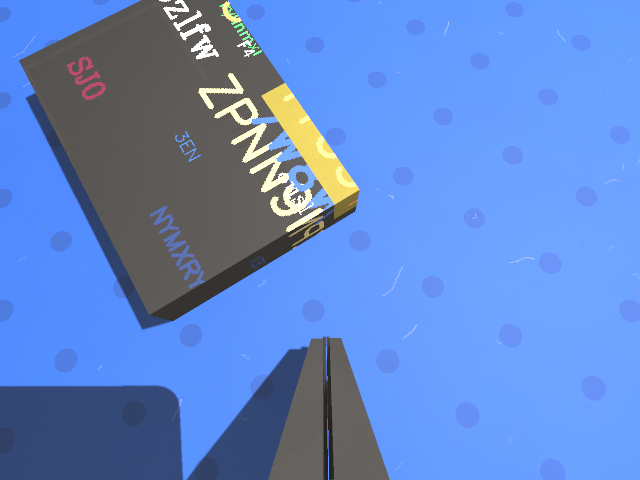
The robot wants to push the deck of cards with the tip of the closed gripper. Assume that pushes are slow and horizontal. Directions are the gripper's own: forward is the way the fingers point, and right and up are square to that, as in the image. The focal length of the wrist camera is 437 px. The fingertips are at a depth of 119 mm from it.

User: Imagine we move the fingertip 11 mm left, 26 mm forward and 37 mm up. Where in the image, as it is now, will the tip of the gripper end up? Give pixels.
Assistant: (287, 208)

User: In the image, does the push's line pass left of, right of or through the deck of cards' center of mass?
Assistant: Right of it

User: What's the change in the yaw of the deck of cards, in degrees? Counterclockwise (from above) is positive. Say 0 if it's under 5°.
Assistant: 9

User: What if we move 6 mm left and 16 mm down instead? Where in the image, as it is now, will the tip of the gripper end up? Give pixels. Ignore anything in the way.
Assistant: (306, 413)
